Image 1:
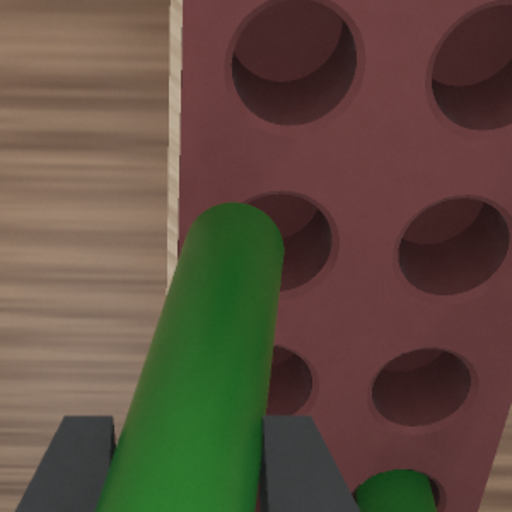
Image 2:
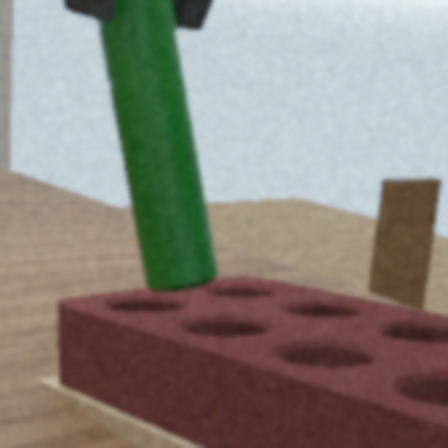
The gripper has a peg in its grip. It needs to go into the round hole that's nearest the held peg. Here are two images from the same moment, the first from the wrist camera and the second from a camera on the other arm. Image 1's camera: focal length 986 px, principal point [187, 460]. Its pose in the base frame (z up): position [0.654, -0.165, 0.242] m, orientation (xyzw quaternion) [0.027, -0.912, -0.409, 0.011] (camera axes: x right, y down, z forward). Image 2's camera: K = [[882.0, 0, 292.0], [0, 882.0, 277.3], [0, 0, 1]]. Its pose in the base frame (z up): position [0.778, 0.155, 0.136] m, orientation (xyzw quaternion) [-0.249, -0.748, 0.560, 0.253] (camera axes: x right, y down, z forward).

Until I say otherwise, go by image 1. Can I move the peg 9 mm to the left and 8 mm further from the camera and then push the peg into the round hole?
No. That move goes the wrong way. Swing the peg's tail end 6° to the right and 8° further from the camera, pivoting on its tip. Shift the peg 9 mm to the right and 8 mm further from the camera. Then guide it straight in.
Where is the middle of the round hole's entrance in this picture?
[277, 248]
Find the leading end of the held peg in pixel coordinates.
[234, 247]
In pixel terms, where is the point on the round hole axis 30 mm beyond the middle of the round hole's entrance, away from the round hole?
[287, 324]
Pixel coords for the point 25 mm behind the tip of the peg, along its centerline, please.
[223, 297]
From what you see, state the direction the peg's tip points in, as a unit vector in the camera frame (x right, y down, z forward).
[0.12, -0.56, 0.82]
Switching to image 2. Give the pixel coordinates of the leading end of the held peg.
[183, 286]
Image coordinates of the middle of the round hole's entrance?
[226, 325]
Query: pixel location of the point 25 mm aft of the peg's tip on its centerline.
[167, 198]
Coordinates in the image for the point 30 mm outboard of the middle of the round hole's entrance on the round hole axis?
[227, 220]
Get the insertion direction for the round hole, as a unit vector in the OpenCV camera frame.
[-0.02, 0.99, 0.17]
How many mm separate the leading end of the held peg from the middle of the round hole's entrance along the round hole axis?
12 mm
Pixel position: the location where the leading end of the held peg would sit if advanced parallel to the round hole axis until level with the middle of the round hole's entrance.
[183, 326]
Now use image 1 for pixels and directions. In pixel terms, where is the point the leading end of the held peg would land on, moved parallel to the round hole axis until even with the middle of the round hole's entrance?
[232, 220]
